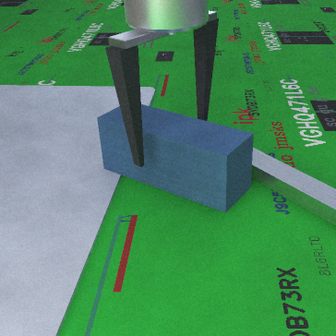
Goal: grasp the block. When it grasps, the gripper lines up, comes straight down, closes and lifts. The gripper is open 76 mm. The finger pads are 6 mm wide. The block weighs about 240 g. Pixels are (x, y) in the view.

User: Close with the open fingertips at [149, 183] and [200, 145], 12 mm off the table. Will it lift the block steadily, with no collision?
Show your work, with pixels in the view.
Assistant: Way in: clear.
The fingers overlap it by 38 mm from their tips.
Width at the pads: 41 mm
Once gripped, the pads press on it head-on.
Weight: about 240 g
Center of mass: [173, 152], 0 mm horizontally from the middle of where it's gripped
The pads can hold that.
Answer: Yes
